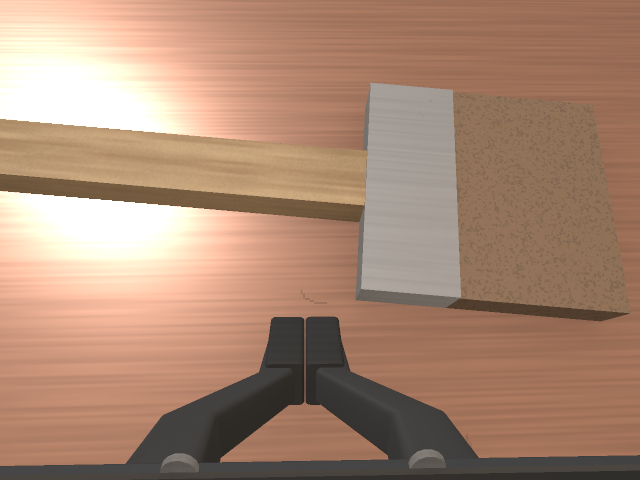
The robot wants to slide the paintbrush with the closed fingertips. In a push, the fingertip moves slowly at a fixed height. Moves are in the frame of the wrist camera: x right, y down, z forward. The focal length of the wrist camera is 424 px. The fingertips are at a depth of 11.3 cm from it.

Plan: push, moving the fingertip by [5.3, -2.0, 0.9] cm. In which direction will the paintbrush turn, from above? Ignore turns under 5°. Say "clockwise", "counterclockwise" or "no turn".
counterclockwise
